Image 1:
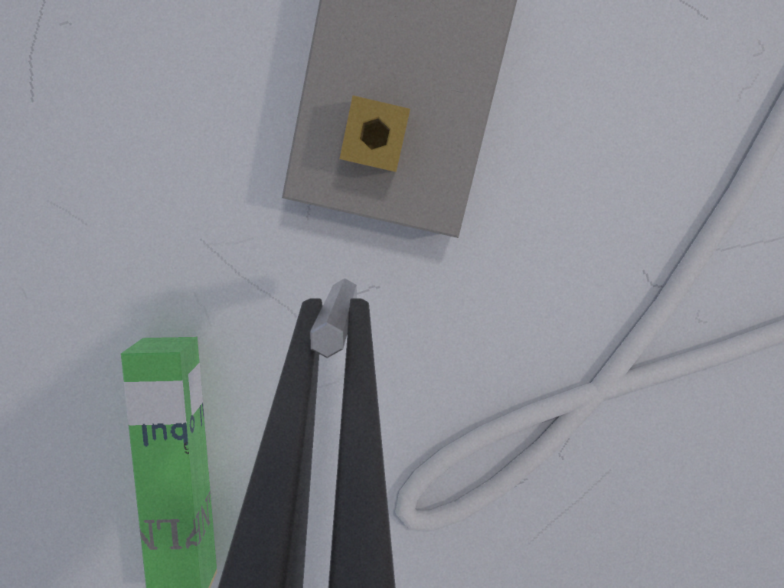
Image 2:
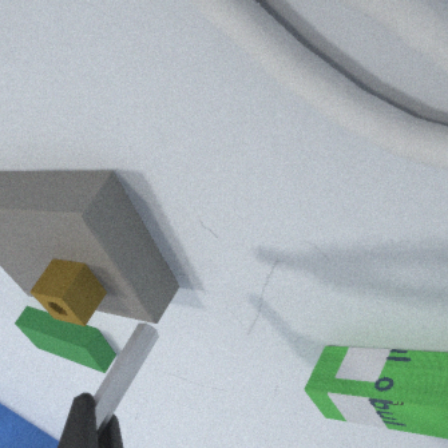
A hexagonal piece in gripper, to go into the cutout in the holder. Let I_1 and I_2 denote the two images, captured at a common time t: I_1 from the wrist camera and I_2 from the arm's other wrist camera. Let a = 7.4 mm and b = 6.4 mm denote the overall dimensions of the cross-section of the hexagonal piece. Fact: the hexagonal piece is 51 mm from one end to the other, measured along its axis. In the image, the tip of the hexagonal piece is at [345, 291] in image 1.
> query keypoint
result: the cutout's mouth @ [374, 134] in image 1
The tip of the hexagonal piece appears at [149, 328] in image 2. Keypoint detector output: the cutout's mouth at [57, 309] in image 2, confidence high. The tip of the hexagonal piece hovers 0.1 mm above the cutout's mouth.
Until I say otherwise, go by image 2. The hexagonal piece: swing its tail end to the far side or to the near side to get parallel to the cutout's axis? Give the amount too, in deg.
0.0°

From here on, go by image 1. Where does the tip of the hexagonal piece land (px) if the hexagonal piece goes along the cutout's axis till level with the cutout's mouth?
[345, 291]

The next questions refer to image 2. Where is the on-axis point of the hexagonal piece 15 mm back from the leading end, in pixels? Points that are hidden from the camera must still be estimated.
[124, 369]

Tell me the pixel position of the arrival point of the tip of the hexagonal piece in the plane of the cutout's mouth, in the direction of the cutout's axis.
[149, 328]

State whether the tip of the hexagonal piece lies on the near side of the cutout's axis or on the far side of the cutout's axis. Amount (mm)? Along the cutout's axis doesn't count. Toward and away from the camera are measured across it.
Near side, 32.1 mm

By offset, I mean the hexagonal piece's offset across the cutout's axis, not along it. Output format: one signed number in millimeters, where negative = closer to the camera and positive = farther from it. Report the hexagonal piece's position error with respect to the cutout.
-32.1

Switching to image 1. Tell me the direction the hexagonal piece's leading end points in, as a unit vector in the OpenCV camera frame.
[0.00, -0.20, 0.98]

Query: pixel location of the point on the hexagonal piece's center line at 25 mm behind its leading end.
[337, 311]

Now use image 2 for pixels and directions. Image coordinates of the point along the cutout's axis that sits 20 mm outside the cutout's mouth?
[26, 355]

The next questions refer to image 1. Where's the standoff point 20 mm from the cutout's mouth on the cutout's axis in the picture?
[372, 130]

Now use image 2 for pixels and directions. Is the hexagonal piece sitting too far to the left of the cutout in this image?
No

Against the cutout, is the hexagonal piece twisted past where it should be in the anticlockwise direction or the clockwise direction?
anticlockwise

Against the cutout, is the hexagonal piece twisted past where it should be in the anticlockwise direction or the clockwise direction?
anticlockwise
